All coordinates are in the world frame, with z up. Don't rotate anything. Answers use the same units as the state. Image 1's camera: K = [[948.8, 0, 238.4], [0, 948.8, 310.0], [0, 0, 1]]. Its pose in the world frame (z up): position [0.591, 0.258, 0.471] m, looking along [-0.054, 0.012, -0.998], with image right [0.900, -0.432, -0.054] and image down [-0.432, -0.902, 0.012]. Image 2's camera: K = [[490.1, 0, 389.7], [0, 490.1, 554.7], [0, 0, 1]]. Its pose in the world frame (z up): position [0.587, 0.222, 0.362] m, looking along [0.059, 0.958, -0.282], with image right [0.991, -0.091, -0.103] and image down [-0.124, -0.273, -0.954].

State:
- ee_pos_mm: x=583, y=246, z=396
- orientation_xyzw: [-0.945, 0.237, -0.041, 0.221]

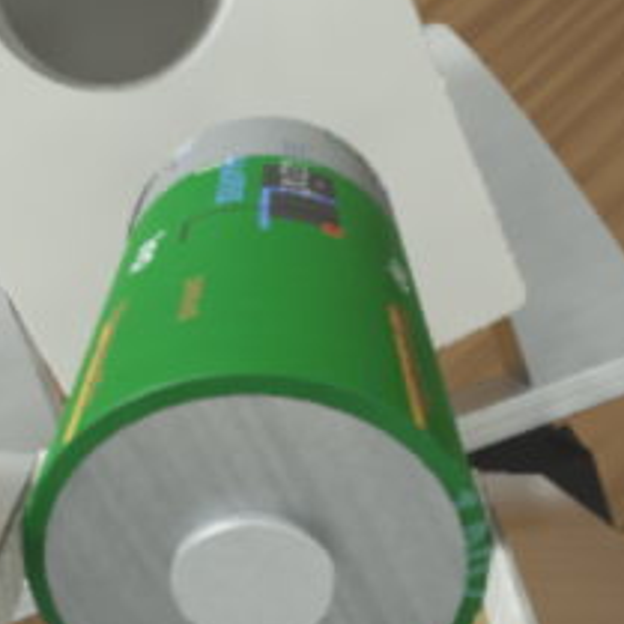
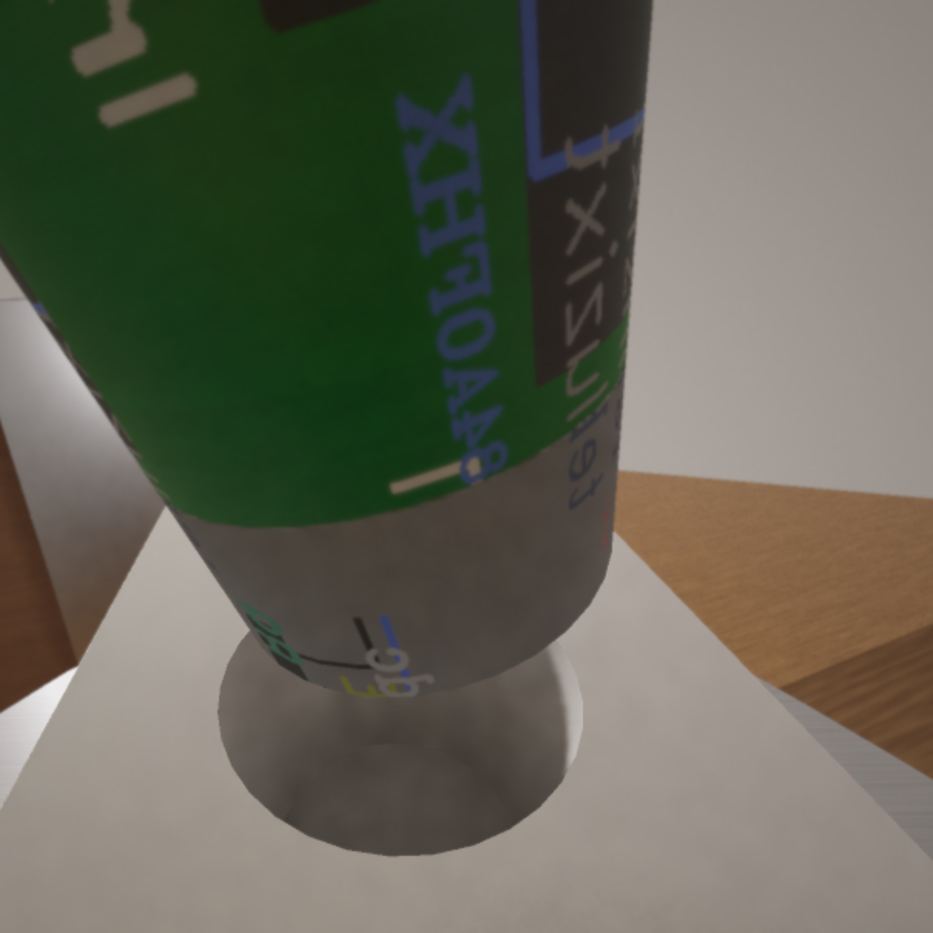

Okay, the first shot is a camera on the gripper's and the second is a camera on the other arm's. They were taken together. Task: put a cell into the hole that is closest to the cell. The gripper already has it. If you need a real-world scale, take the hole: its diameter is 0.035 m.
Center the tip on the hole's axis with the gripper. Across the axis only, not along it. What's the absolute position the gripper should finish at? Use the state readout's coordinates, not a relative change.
x=581, y=242, z=395
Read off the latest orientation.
[-0.945, 0.237, -0.041, 0.221]
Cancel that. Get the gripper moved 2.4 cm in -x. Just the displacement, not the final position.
x=-24, y=0, z=0
